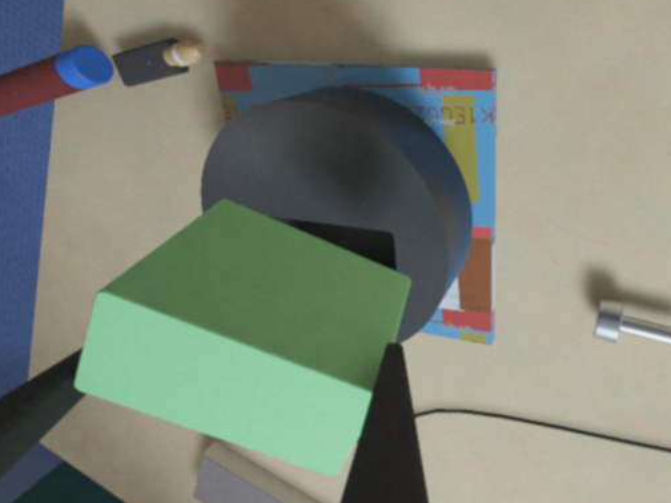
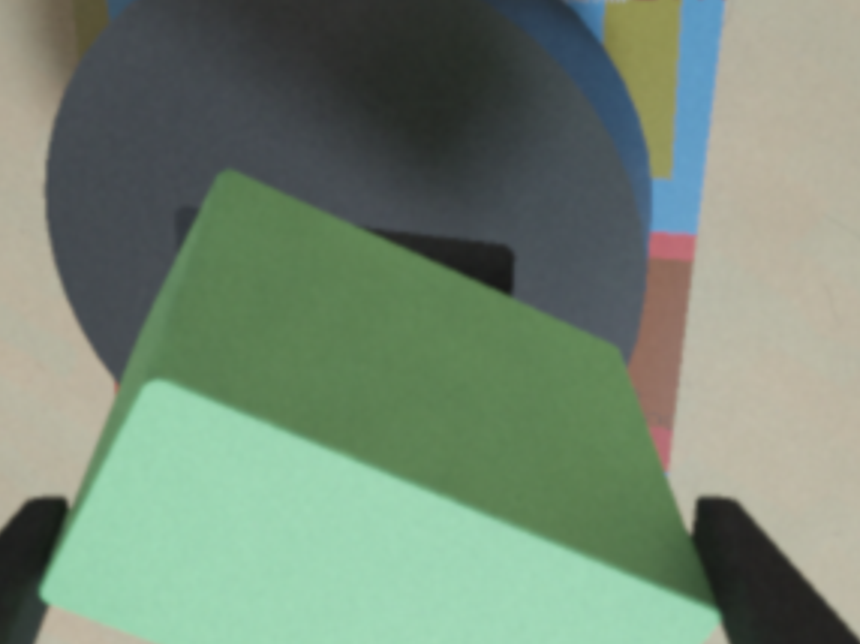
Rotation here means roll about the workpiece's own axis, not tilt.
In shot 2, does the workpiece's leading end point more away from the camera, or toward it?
away
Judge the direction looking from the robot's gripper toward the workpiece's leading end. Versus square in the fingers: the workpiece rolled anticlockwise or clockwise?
clockwise
